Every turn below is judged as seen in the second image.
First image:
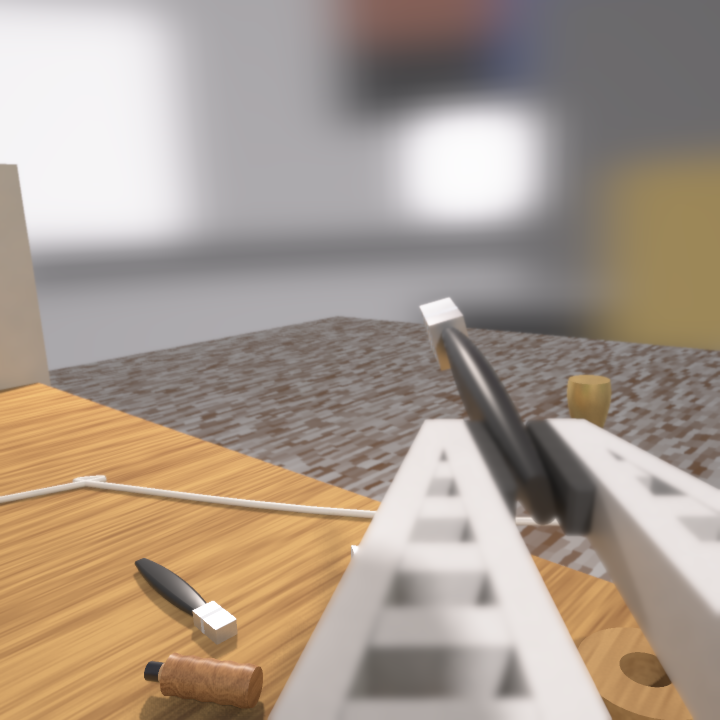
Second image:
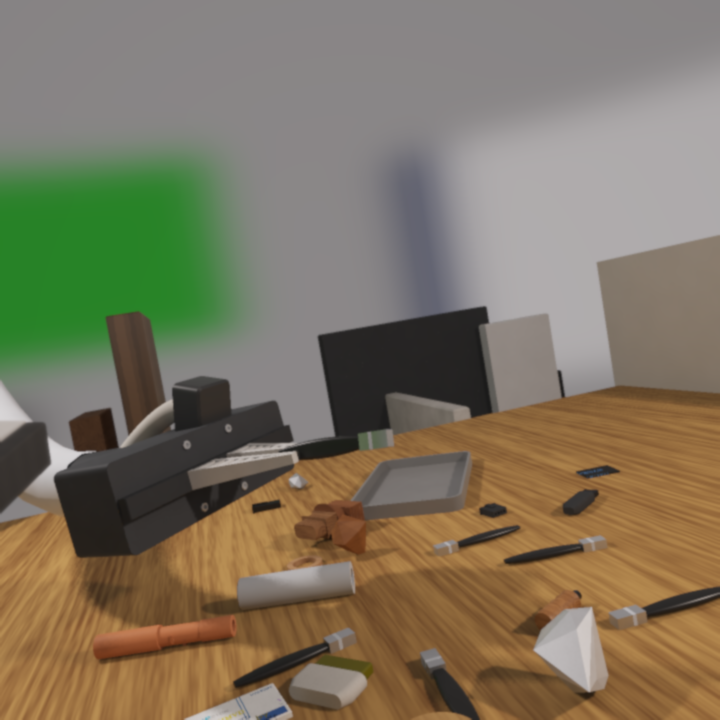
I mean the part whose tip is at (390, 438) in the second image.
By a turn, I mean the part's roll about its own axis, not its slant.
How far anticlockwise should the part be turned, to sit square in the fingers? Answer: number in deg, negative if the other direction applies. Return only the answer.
16.8
